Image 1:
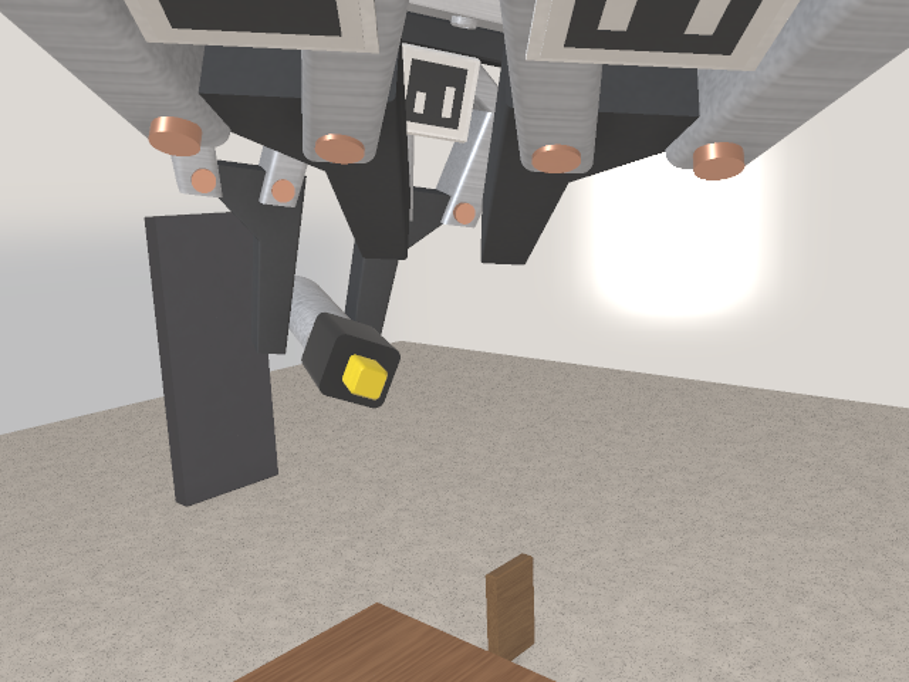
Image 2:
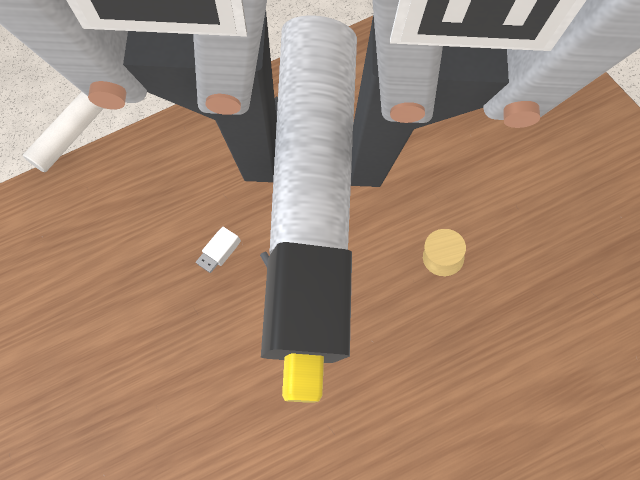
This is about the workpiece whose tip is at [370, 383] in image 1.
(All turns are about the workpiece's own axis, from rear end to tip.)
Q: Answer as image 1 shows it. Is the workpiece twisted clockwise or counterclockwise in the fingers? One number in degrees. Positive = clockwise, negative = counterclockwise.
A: +13
